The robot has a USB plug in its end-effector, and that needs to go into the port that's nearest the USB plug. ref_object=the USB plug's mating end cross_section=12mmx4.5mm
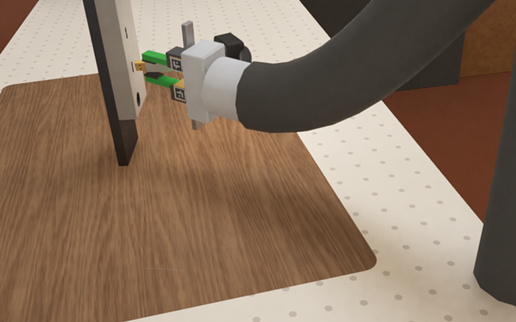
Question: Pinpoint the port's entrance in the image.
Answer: (132, 67)

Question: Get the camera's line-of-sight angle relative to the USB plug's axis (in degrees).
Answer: 78 deg

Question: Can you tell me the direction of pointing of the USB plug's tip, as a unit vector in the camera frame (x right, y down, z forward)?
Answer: [-1.00, 0.02, -0.02]

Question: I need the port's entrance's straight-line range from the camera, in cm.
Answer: 65.3 cm

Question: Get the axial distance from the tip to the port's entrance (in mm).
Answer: 3.9 mm

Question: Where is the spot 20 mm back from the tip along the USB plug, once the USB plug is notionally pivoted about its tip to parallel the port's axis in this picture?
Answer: (153, 64)

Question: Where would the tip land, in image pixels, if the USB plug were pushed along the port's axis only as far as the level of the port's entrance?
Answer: (131, 65)

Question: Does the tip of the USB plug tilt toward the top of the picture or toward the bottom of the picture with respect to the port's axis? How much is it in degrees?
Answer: up, 2 deg

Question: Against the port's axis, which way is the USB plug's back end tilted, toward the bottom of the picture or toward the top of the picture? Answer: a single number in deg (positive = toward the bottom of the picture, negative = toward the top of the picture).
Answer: 2

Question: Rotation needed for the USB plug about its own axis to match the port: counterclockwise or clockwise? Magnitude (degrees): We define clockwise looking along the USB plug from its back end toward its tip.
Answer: Can't tell exactly from this view: probably between 40 deg clockwise and 3 deg counterclockwise. I'd look again from closer, or from another side.

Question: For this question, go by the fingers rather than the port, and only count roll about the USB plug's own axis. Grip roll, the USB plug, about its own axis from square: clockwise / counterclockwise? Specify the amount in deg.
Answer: Hard to tell from this view: somewhere between 7 deg clockwise and 35 deg counterclockwise. I'd look again from closer, or from another side.

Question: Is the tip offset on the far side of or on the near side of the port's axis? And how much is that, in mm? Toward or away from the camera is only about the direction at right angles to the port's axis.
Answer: Unclear from this view: somewhere between 5.0 mm to the near side and 16.0 mm to the far side. I'd look again from closer, or from another side.
